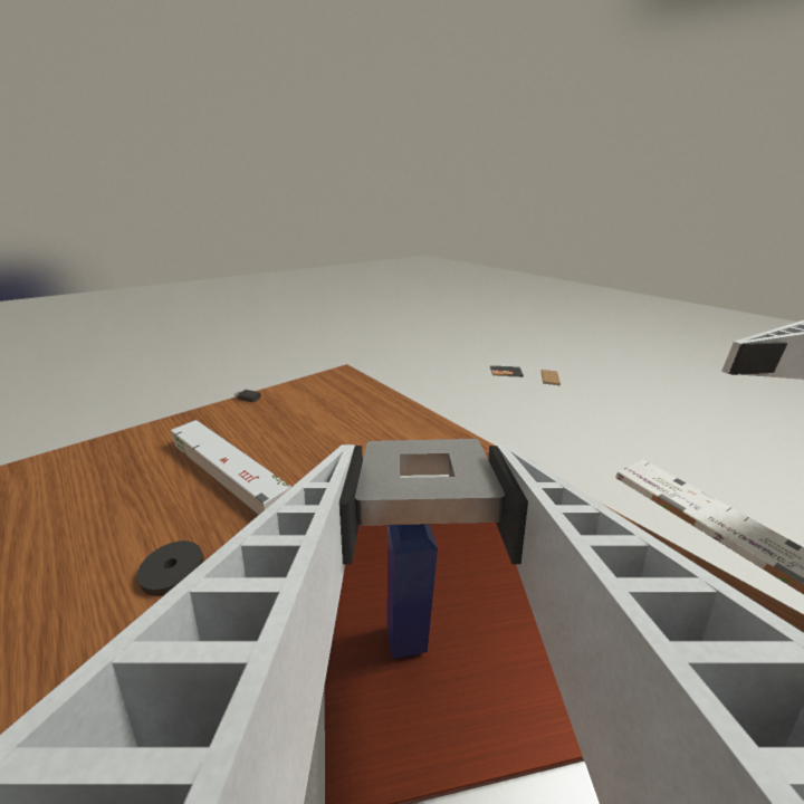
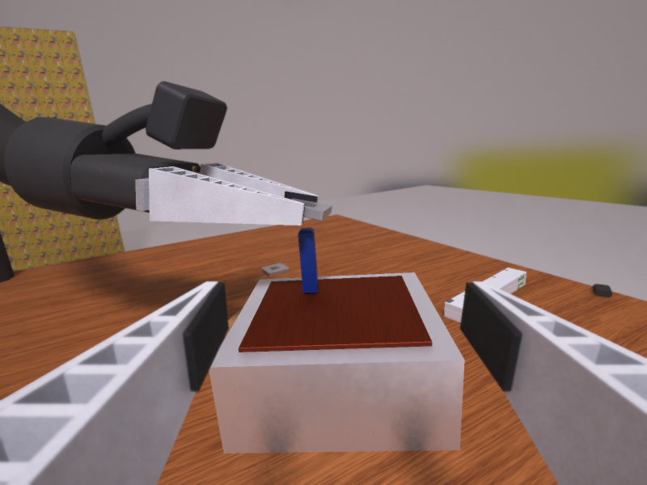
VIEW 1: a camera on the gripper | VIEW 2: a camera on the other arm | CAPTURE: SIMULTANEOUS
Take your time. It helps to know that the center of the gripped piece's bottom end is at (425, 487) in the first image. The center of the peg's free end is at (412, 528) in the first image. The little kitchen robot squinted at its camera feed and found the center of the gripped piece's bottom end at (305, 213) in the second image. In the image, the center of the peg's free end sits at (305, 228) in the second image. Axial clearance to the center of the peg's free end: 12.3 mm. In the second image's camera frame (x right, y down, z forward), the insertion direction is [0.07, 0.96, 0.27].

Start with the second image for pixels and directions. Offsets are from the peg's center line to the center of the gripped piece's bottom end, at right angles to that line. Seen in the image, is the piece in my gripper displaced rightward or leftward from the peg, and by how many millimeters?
Rightward, 0.9 mm
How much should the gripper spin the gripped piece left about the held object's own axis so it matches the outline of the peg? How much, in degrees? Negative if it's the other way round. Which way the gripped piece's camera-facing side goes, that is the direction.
-10.4
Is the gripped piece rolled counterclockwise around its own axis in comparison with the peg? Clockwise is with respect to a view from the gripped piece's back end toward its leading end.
no
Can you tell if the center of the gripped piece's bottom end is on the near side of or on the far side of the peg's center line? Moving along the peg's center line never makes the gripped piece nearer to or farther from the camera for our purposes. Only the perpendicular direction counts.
near side
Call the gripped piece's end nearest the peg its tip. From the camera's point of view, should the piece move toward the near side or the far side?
Toward the far side.
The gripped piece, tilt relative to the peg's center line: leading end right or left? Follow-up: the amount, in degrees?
left, 12.1°
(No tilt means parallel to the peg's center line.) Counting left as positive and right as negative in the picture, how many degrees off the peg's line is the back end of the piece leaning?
-12.1°
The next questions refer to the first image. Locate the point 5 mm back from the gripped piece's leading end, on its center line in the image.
(425, 468)
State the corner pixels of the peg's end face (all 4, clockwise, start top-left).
(396, 520), (422, 517), (428, 537), (401, 541)
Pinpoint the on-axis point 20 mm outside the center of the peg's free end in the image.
(415, 466)
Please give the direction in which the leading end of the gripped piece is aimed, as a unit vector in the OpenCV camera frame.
[0.02, 0.96, 0.29]
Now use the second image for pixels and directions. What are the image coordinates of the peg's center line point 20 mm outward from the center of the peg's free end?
(303, 201)
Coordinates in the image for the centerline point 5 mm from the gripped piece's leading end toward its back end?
(306, 206)
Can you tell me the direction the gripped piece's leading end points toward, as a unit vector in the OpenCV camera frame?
[-0.14, 0.95, 0.27]
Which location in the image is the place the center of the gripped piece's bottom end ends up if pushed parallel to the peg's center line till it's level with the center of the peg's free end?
(307, 229)
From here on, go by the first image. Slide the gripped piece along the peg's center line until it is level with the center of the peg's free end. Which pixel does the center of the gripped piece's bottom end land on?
(423, 523)
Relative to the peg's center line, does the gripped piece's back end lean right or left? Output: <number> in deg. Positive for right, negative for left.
-3.7
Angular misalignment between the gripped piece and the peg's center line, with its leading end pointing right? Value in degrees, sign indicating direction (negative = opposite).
3.7
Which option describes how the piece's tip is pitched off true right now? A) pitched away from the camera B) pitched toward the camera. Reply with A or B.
B
